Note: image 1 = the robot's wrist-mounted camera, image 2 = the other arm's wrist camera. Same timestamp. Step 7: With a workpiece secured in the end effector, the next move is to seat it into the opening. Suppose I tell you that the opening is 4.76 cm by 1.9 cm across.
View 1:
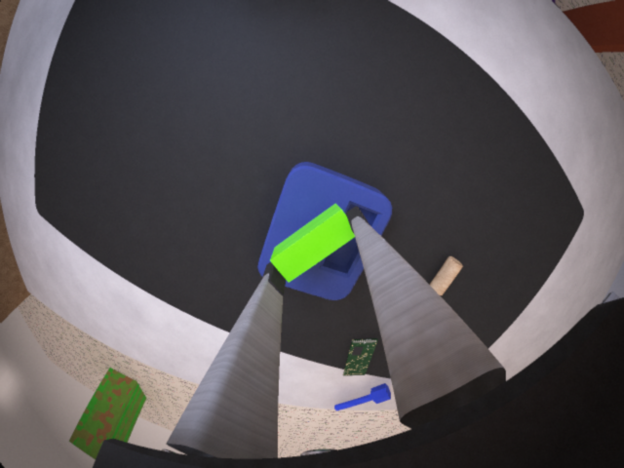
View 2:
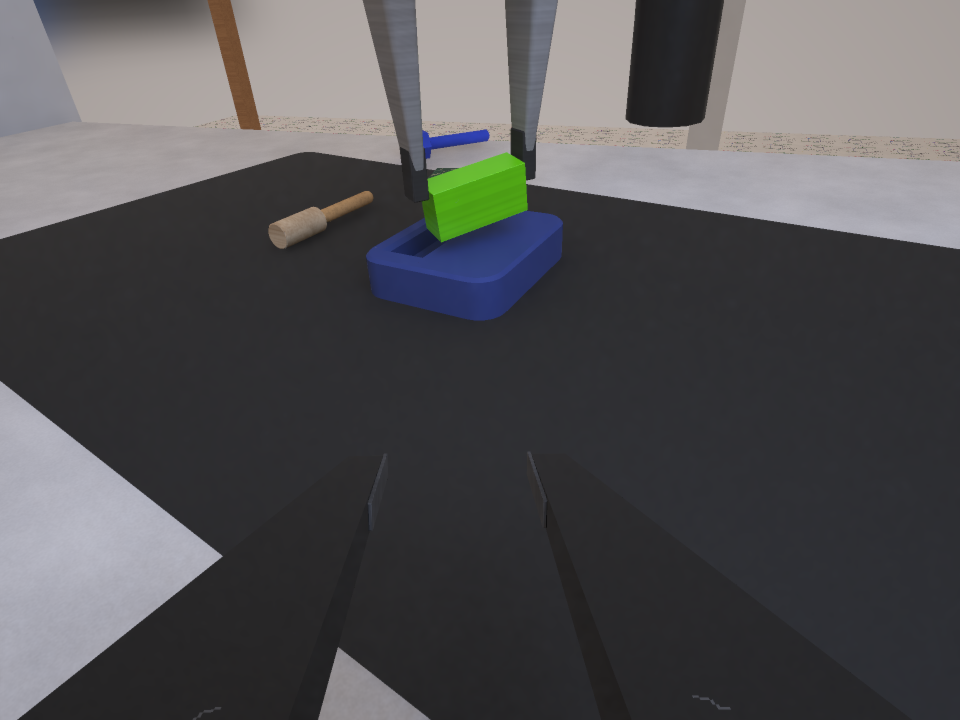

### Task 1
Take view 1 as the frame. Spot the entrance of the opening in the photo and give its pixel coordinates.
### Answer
[349, 242]

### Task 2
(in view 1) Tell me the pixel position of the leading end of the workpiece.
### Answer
[312, 235]

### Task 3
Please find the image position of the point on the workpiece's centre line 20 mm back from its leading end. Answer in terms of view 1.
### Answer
[313, 246]

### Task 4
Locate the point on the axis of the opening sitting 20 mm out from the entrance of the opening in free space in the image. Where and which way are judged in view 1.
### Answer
[353, 258]

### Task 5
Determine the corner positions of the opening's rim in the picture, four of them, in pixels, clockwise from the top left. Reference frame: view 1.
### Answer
[351, 204], [378, 215], [347, 275], [322, 267]

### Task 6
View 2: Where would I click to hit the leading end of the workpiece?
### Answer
[477, 219]

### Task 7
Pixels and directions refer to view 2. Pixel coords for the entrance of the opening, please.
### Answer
[432, 234]

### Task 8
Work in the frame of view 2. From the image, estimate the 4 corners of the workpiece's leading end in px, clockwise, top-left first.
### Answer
[426, 228], [510, 198], [527, 210], [441, 242]

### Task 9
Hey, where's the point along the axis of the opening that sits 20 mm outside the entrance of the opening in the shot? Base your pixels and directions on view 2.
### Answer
[428, 193]

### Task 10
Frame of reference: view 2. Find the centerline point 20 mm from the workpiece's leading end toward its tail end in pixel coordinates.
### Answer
[472, 177]

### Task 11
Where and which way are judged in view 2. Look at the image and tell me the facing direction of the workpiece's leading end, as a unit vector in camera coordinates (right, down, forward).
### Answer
[0.12, 0.73, 0.67]

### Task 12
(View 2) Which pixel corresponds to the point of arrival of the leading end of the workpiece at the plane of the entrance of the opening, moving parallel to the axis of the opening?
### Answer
[478, 242]

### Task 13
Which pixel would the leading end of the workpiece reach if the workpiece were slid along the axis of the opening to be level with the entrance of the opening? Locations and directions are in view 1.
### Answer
[312, 228]

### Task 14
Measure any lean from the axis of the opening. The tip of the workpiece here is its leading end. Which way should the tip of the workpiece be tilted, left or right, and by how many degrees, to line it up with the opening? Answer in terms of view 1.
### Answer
Right, 4 degrees

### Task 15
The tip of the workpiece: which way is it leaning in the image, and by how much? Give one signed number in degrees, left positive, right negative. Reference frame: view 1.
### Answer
4°

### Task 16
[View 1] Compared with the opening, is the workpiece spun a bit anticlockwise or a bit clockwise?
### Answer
clockwise

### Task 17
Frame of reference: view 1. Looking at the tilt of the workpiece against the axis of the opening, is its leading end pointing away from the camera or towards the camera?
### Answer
Away

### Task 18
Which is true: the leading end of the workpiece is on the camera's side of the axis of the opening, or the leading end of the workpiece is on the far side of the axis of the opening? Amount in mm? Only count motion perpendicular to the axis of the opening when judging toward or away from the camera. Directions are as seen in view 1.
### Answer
Camera's side, 14 mm

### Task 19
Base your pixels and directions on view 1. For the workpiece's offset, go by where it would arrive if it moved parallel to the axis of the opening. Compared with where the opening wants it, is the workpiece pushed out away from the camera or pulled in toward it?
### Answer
Pulled in

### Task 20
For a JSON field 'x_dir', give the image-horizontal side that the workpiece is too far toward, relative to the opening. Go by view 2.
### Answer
right

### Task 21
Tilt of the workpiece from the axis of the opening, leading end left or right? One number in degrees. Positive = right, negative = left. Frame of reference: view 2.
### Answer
5
